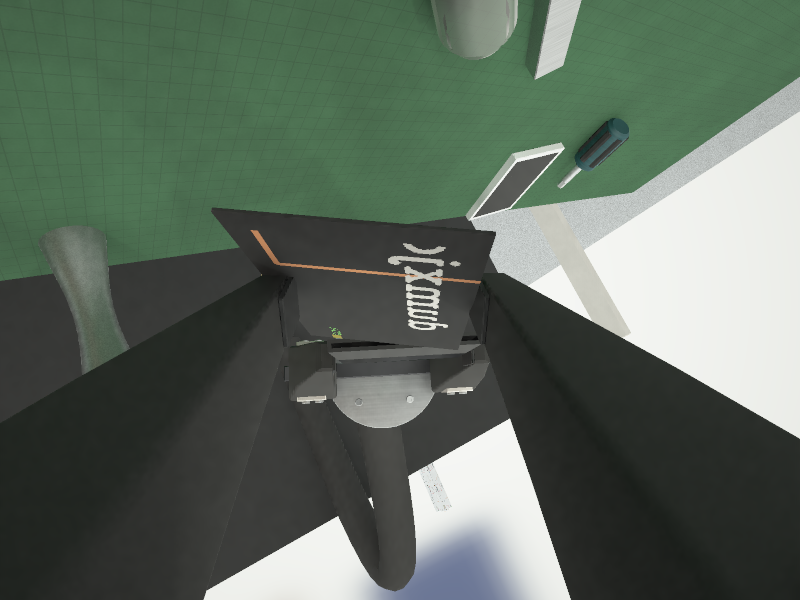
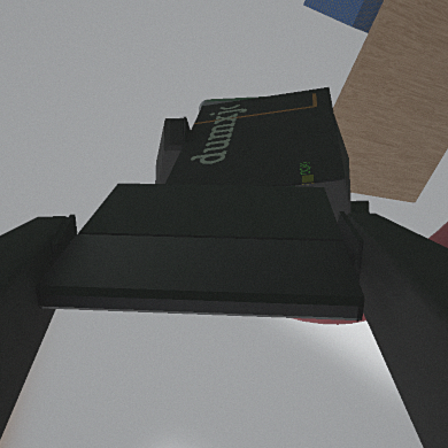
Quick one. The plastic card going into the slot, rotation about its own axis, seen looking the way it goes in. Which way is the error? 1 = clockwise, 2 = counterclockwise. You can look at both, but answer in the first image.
1

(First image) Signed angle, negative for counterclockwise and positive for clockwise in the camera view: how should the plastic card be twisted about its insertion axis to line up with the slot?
-10°

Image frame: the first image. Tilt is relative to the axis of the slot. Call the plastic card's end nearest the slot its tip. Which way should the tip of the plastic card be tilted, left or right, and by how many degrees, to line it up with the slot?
Left, 4 degrees

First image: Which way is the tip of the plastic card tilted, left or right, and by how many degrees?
Right, 4 degrees

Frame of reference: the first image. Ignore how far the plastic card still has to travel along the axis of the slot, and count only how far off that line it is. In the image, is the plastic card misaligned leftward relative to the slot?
Yes

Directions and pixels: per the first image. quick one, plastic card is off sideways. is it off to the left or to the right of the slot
to the left

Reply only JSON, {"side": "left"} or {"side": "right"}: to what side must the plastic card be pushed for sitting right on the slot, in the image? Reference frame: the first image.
{"side": "right"}

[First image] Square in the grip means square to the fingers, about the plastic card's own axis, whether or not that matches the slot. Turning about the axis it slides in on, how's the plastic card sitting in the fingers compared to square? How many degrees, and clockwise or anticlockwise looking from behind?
8 degrees clockwise

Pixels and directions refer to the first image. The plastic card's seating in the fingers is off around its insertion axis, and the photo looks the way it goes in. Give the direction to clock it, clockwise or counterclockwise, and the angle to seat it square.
counterclockwise, 8°

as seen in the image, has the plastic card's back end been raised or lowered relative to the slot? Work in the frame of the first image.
it's been raised.

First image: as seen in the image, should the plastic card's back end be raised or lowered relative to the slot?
it should be lowered.
